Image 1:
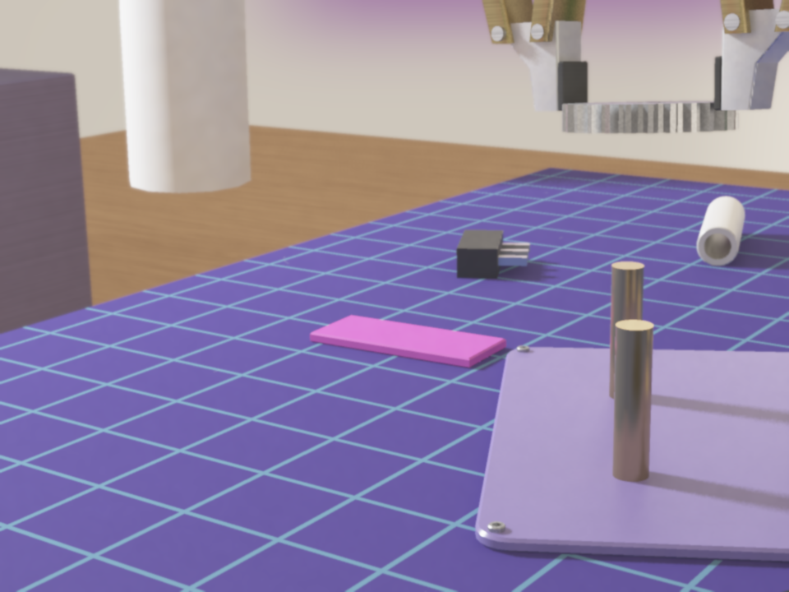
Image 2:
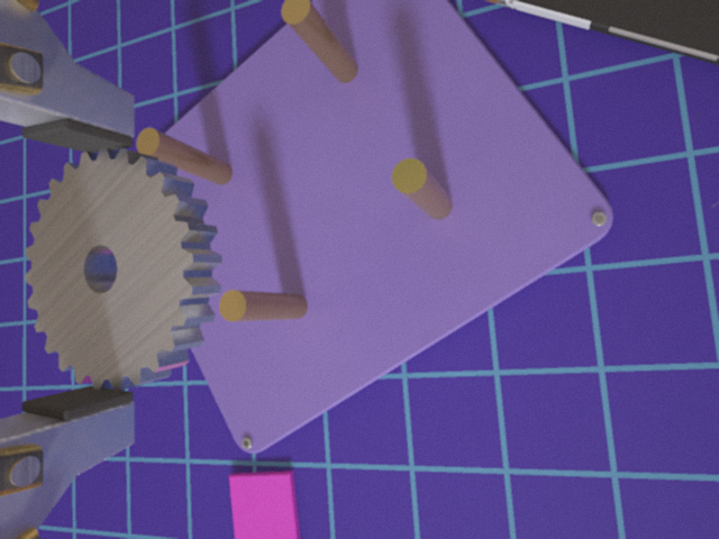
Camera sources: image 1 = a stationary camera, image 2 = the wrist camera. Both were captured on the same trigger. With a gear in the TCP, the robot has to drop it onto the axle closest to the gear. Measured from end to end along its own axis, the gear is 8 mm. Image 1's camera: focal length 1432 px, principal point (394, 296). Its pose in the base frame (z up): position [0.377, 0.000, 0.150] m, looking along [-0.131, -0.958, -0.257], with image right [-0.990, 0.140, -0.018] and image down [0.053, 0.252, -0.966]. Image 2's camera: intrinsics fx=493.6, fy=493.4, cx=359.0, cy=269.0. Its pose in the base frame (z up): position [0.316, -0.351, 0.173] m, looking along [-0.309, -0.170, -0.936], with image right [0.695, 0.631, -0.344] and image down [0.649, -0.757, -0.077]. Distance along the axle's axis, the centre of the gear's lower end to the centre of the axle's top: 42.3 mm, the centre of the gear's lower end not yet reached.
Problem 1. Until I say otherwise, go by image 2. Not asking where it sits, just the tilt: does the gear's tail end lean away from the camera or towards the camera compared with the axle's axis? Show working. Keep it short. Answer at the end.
Leading end at (132, 269)
10 mm back along its center line: (91, 269)
If it were straight, that would be at (94, 265)
The difference has a component of 3.0 px away from the camera
At about 3.68 px/mm, that's 3.0 / 3.68 = 0.8 mm
Its tail end leans asin(0.8 / 10) = 5° that way, so its leading end points towards the camera
So: Away
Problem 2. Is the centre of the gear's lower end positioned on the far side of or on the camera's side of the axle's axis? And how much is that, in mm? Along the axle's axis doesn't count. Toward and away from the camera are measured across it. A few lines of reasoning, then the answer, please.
Image 2: leading end at (132, 269), axle at (232, 305)
Image 1: leading end at (649, 130), axle at (627, 265)
Let g be the gap along the axis, d the offset away from image 2's camera, and s the offset downward in image 2
s ≈ -7.9 mm
In image 2 it looks 21.8 mm out along the axis: 0.57 g + 0.82 d + 0.04 s = 21.8
In image 1 it looks 39.6 mm out along the axis: 0.97 g + 0.2 d + 0.13 s = 39.6
Solving: g = 42.4 mm, d = -2.5 mm
So: Camera's side, 2.5 mm
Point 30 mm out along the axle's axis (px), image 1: (630, 168)
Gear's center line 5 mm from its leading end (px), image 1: (649, 113)
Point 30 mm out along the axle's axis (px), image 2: (161, 304)
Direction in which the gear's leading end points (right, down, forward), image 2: [0.42, 0.00, 0.91]
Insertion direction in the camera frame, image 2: [0.34, 0.08, 0.94]
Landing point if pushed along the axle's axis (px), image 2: (240, 280)
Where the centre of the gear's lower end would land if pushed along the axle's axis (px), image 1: (645, 270)
